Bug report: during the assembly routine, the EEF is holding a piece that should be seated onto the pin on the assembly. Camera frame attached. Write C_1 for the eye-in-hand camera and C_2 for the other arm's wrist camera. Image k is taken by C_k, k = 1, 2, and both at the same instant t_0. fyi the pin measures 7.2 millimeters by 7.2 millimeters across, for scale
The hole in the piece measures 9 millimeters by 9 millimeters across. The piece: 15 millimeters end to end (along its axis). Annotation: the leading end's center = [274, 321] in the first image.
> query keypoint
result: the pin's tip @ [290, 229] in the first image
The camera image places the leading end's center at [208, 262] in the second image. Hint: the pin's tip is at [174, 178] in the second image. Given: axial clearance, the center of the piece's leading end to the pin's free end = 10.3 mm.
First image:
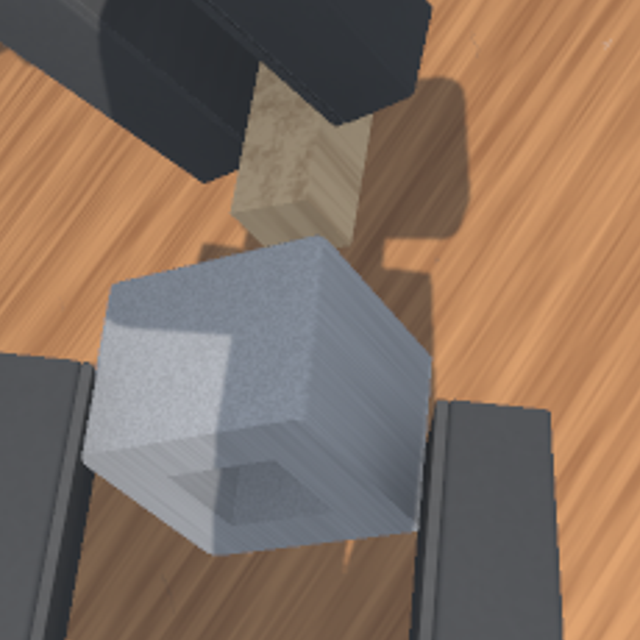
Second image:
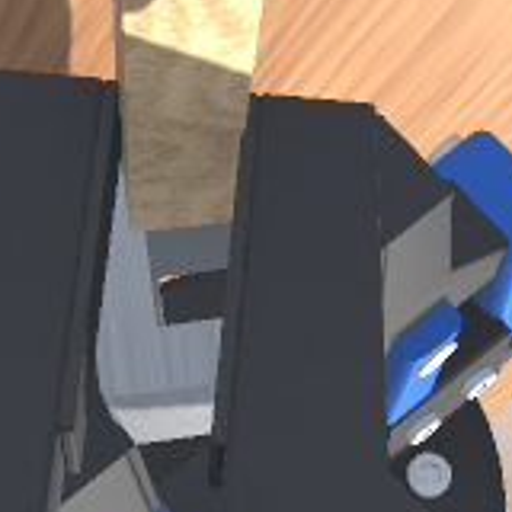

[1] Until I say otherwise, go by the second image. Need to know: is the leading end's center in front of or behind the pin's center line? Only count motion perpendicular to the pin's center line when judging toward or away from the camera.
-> In front

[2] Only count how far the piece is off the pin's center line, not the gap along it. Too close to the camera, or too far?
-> Too close.

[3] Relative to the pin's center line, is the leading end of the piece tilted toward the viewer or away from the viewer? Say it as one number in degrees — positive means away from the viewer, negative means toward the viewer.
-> 1

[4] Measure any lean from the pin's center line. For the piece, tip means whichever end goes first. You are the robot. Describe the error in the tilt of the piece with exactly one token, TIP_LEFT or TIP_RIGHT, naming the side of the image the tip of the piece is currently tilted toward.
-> TIP_LEFT

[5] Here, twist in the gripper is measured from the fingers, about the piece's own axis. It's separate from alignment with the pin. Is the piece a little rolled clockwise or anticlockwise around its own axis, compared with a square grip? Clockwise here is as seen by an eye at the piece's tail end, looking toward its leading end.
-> Anticlockwise

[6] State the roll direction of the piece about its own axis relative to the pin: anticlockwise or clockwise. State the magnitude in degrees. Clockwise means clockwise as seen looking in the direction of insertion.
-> 0°
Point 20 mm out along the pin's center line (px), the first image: [249, 456]
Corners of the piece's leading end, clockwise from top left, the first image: [106, 282], [323, 230], [436, 358], [234, 395]
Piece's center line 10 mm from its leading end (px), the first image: [259, 437]
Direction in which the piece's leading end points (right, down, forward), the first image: [0.12, -0.90, 0.43]
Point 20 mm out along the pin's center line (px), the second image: [171, 265]
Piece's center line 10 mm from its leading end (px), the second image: [215, 303]
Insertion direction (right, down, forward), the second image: [0.00, -0.36, -0.93]
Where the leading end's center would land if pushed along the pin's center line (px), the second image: [213, 216]
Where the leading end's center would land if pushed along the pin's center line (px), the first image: [295, 205]

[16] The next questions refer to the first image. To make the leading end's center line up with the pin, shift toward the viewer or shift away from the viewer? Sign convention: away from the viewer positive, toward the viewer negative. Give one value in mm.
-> 4

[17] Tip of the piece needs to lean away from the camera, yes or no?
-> No

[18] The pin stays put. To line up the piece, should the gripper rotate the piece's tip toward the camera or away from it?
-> Rotate the tip 5° toward the camera.
